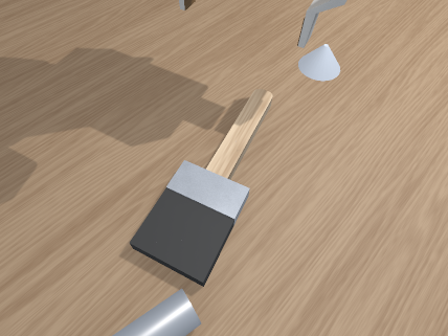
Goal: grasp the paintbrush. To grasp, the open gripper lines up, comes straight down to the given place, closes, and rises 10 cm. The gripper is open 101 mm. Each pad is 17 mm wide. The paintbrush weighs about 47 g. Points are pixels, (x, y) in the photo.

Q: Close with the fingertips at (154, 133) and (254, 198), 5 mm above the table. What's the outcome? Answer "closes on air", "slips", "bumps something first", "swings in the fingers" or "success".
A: success
